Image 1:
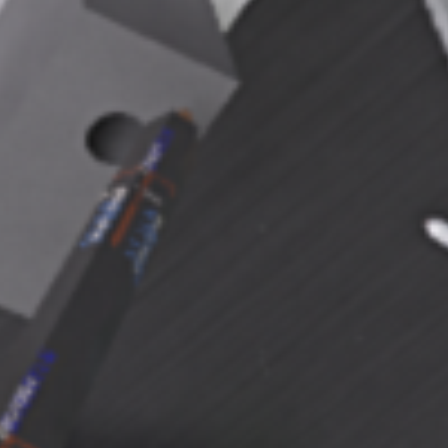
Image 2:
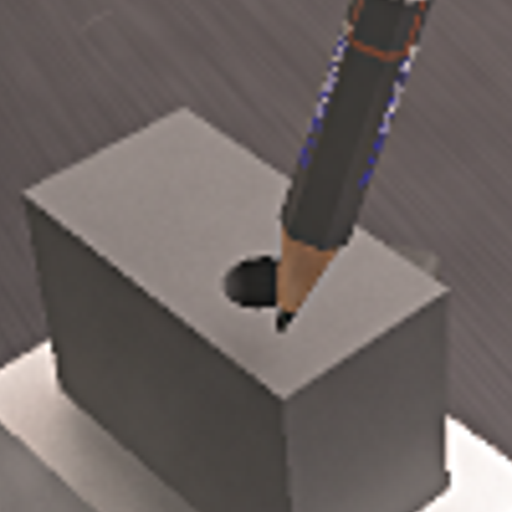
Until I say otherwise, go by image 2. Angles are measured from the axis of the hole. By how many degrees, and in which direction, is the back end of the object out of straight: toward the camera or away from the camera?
10.3°, away from the camera
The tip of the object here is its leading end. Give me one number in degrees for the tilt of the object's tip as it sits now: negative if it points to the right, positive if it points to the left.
+19.8°
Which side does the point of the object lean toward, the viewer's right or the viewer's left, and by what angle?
The viewer's left, 19.8°
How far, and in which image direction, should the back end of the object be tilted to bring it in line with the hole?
19.8° to the left
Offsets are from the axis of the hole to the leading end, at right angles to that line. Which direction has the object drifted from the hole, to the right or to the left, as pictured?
It has drifted to the right.
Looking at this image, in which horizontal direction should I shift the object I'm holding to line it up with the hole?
To the left.
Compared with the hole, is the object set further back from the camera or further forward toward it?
Further forward
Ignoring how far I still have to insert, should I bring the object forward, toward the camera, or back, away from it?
I should bring it back.
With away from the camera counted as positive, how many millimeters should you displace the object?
12.2 mm
